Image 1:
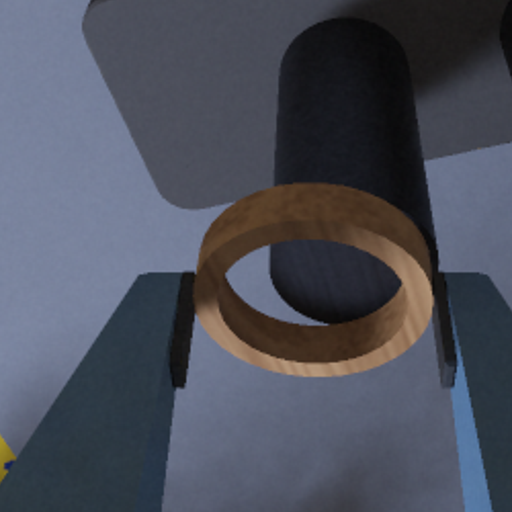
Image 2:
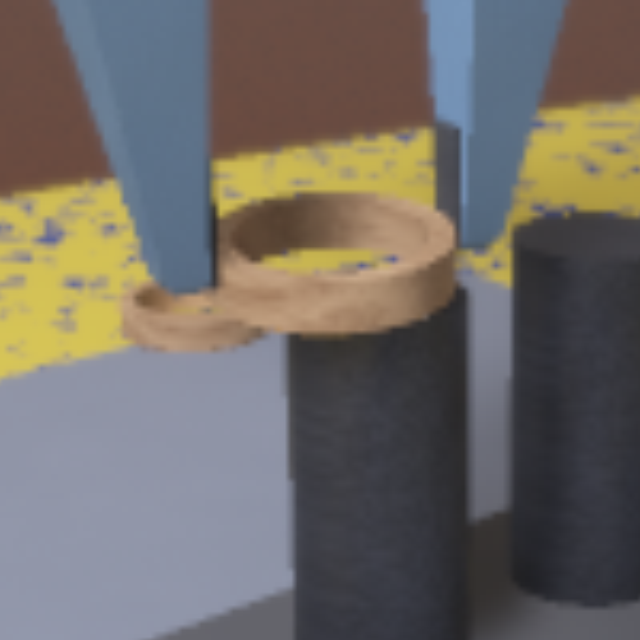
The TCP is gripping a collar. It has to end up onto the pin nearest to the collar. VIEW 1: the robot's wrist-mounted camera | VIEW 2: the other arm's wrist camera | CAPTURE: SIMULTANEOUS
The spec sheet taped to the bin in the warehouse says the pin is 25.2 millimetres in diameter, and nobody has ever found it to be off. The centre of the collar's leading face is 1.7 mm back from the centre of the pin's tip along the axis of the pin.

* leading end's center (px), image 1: (314, 267)
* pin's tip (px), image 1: (353, 267)
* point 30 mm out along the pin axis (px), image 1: (361, 430)
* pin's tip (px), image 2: (375, 294)
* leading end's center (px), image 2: (331, 285)
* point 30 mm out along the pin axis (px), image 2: (369, 77)
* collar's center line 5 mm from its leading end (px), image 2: (330, 251)
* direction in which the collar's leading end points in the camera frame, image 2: [0.07, 0.82, 0.56]
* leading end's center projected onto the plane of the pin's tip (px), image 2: (331, 297)
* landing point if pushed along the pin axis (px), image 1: (314, 259)

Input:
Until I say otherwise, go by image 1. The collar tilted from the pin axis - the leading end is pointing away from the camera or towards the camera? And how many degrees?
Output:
4.8 degrees towards

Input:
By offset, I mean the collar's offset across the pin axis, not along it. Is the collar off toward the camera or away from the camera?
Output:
toward the camera

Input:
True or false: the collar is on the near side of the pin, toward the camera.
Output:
True

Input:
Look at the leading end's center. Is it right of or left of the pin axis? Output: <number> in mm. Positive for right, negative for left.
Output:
-5.8

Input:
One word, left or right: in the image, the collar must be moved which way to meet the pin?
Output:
right

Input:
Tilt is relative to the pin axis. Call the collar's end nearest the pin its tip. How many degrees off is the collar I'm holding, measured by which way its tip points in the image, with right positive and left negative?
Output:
2.2°

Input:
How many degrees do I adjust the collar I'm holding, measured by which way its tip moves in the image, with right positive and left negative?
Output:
-2.2°

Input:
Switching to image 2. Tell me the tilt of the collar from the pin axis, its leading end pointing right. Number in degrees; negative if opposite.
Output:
-0.1

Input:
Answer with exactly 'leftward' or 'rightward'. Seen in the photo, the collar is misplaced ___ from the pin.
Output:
leftward
